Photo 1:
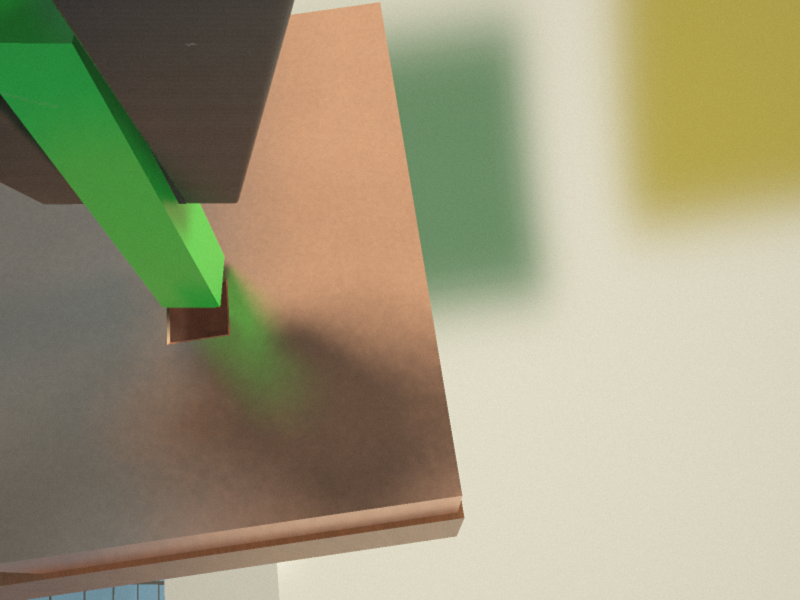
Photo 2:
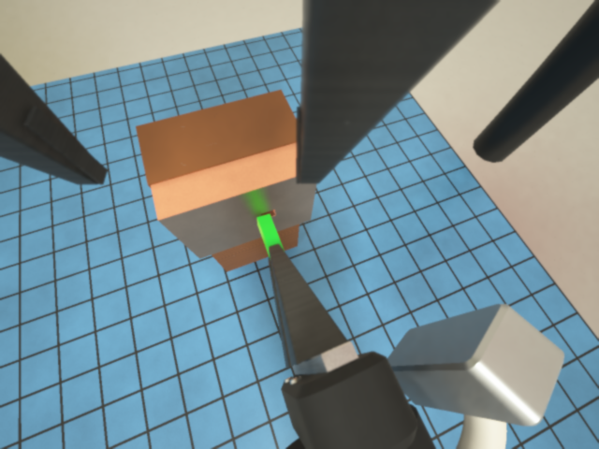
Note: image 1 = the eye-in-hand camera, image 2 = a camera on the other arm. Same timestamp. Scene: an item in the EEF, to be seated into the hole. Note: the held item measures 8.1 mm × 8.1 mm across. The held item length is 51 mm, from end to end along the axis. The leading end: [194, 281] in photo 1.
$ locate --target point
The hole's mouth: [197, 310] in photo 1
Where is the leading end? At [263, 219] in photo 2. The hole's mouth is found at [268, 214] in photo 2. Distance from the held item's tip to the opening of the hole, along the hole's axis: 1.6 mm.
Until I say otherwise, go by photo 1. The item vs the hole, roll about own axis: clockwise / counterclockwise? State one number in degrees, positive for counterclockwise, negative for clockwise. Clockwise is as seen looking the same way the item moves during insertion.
-7

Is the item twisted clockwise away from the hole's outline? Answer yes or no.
Yes

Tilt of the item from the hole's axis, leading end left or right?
left

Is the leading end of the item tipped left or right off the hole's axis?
left
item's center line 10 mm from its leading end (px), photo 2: [268, 232]
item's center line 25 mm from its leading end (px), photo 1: [138, 187]
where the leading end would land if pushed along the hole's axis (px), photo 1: [197, 286]
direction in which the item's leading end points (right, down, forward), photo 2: [-0.37, -0.83, 0.42]
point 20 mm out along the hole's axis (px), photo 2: [279, 242]
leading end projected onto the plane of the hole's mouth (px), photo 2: [262, 216]
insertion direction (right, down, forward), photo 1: [0.05, 0.37, 0.93]
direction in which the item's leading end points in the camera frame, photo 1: [-0.02, 0.39, 0.92]

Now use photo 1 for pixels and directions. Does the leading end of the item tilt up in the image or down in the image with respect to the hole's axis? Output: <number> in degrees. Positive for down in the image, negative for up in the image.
1

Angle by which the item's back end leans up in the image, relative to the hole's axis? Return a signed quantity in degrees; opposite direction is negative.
1

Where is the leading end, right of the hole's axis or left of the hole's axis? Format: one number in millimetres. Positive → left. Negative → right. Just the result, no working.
0.4
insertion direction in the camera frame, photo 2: [-0.37, -0.86, 0.36]

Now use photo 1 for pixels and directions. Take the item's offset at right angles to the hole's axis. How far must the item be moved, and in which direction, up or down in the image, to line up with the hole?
3.9 mm down

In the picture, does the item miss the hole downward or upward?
It misses upward in the picture.

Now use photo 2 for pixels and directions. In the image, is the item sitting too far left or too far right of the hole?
Left
